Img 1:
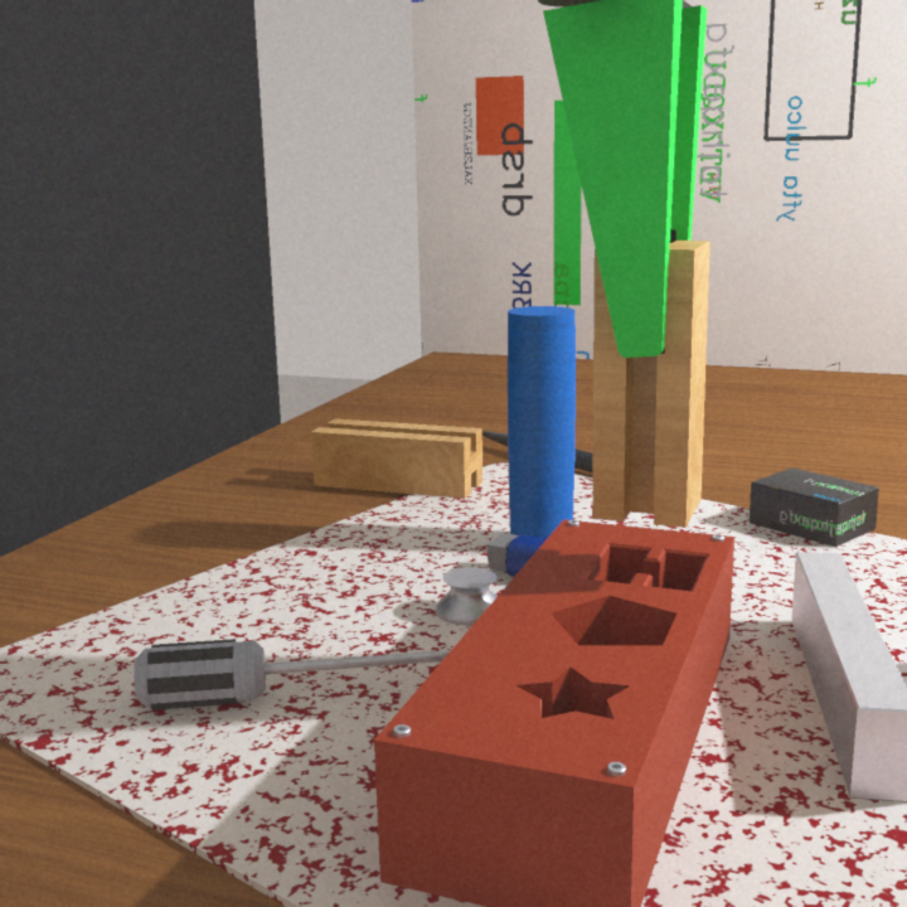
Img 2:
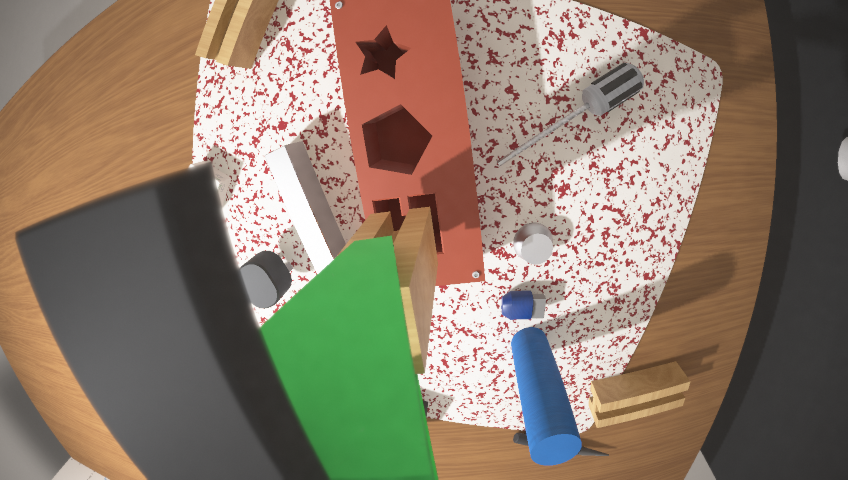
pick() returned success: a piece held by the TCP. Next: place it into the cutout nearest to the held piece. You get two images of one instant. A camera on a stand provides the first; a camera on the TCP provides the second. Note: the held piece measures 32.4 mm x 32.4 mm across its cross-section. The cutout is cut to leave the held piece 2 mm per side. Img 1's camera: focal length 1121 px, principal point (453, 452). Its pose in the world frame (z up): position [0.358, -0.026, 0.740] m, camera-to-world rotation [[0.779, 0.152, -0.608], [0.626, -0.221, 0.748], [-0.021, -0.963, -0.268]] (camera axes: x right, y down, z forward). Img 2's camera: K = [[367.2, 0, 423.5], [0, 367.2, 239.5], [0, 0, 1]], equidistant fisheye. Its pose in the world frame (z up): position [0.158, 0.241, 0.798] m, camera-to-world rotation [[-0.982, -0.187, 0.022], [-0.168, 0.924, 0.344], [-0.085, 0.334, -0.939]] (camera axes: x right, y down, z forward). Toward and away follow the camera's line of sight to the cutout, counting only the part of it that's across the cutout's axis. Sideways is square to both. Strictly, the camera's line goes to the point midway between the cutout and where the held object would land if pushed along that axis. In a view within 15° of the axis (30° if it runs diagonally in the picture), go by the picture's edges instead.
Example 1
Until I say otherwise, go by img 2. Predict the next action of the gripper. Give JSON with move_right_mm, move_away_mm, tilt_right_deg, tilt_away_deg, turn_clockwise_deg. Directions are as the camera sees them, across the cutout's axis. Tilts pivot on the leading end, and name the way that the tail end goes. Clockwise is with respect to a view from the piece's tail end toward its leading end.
{"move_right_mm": -0.4, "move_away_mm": 0.3, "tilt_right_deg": 0, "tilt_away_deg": 0, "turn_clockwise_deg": 0}
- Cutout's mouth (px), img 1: (647, 565)
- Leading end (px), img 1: (647, 508)
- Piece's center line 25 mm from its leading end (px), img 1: (649, 441)
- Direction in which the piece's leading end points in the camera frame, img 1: [0.03, 0.96, 0.27]
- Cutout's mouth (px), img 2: (408, 227)
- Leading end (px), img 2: (404, 239)
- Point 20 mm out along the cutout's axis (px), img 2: (404, 238)
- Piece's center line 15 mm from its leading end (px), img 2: (400, 248)
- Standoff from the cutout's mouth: 21 mm
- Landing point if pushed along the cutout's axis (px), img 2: (409, 227)
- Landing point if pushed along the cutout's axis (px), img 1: (646, 565)
